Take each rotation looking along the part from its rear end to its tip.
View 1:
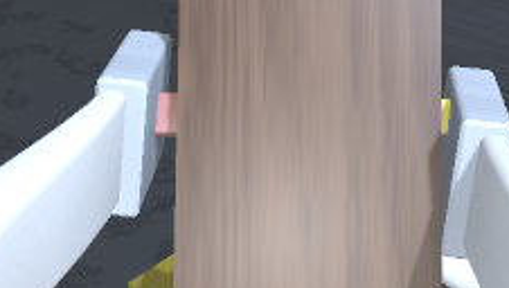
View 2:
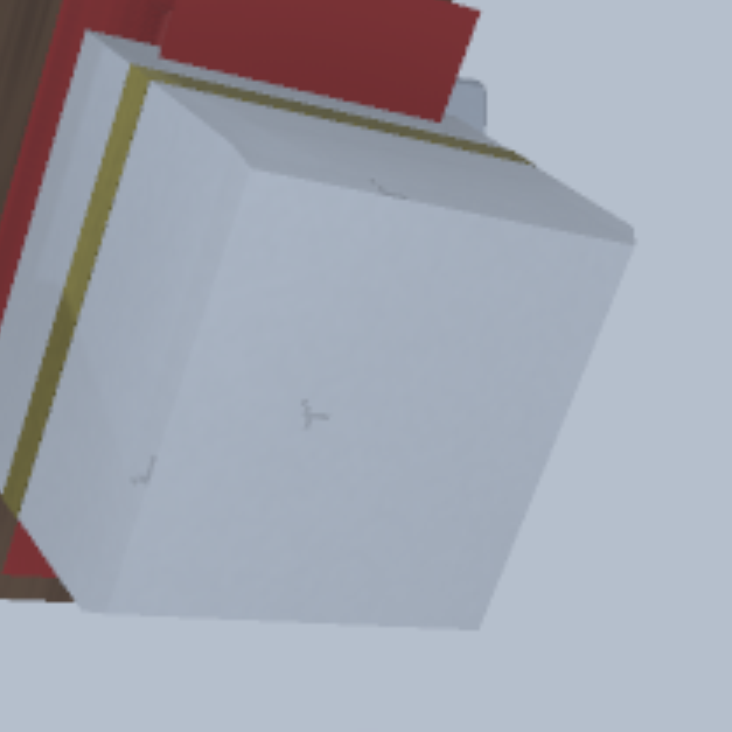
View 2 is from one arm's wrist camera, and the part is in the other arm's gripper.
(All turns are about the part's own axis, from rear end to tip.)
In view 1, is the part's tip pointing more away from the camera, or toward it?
away

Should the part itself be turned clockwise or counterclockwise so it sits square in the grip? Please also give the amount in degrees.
clockwise, 6°
